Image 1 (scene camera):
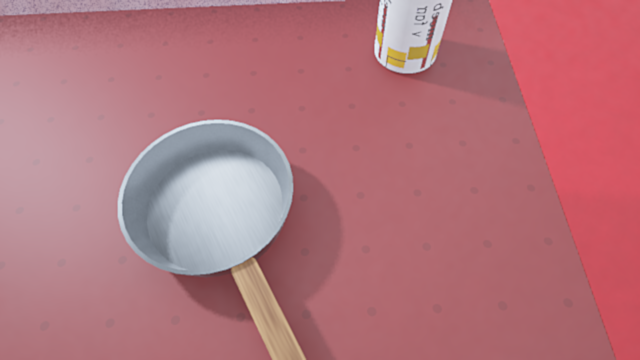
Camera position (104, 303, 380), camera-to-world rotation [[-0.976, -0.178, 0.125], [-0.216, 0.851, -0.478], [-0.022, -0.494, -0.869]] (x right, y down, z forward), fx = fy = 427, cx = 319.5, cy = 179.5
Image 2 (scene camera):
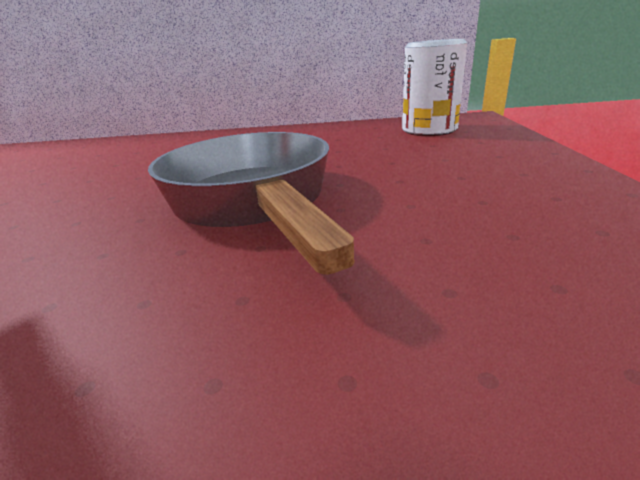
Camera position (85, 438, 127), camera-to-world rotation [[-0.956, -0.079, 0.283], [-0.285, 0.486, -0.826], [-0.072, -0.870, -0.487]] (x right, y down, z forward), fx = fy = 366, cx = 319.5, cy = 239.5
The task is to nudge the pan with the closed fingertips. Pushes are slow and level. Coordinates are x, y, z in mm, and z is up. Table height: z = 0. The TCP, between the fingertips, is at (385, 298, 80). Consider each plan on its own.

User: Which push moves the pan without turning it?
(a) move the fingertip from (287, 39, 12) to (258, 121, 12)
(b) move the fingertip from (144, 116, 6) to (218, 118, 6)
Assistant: (a)

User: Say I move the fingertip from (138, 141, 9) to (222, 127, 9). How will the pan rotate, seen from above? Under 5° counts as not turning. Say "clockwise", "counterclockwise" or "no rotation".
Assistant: counterclockwise

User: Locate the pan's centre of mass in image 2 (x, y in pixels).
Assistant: (248, 183)

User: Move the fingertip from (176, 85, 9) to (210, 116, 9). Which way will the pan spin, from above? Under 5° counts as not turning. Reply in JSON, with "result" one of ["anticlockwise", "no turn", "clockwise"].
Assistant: {"result": "no turn"}

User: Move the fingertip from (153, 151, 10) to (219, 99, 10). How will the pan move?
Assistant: It slides, and turns counterclockwise by about 35° (seen from above).

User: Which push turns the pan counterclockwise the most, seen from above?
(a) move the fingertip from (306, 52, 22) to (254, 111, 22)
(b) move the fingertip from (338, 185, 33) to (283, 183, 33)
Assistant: (b)
